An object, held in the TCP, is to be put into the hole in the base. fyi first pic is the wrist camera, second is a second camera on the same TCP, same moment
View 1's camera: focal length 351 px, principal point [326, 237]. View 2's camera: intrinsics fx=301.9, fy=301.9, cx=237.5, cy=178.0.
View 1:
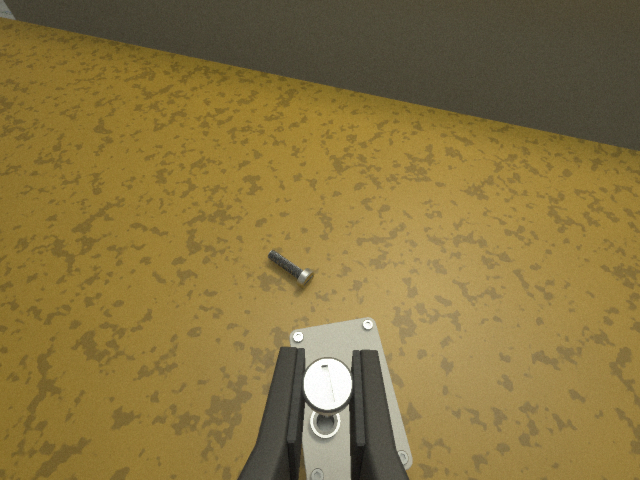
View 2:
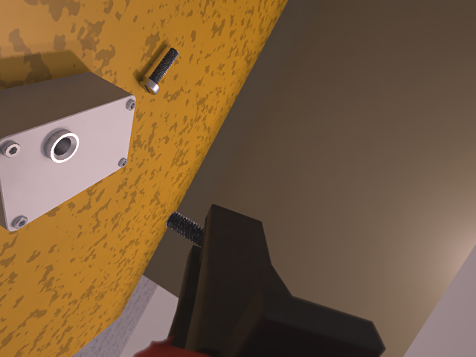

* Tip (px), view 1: [327, 406]
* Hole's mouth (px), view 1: [325, 420]
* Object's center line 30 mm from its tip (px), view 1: [327, 389]
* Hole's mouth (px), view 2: [65, 148]
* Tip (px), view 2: [170, 218]
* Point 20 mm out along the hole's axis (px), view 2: [99, 168]
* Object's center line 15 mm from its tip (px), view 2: [199, 236]
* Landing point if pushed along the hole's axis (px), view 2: [59, 150]
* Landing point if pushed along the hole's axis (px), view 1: [326, 427]

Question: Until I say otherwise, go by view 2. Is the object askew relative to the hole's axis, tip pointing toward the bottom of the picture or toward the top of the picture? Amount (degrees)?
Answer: Down, 0.1 degrees

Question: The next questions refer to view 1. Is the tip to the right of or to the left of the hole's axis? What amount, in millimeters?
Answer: Right, 0.8 mm
